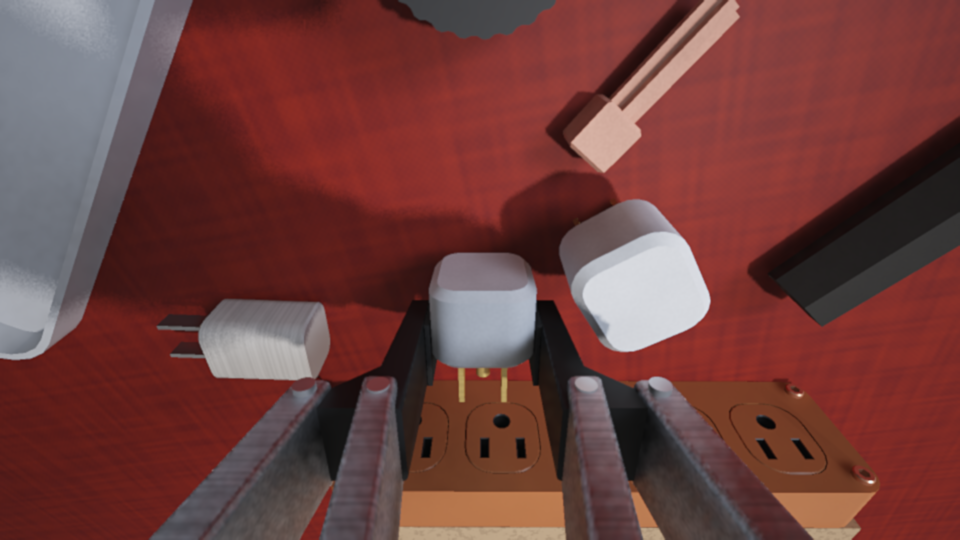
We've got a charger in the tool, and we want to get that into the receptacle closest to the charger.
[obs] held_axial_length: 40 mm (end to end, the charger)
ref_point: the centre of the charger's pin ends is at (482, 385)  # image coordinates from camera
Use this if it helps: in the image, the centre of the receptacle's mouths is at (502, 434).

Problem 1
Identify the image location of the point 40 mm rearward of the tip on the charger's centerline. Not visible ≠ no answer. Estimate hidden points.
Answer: (482, 270)

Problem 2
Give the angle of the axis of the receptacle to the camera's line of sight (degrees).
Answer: 36.2 degrees

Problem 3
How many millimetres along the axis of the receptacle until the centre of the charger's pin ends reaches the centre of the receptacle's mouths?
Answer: 27.8 mm

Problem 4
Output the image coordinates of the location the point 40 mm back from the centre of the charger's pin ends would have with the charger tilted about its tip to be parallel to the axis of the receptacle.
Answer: (483, 281)

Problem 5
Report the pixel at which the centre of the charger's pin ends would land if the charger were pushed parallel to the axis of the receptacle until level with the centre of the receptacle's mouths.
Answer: (482, 439)

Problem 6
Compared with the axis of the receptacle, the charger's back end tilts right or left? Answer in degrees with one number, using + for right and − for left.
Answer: -0.7

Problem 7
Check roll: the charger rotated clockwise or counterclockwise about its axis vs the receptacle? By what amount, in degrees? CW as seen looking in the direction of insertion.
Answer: 0.0 degrees

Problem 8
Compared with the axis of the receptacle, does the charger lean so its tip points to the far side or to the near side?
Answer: near side

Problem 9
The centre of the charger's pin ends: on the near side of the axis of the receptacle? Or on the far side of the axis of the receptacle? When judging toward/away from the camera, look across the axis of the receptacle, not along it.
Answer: near side
